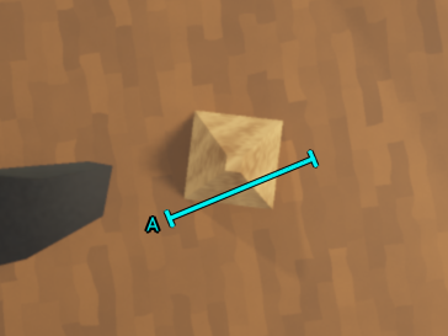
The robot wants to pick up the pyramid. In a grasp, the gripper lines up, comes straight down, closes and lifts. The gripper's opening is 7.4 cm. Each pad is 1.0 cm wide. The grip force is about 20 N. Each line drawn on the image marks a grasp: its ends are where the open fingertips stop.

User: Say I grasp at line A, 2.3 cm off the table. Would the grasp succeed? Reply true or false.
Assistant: false
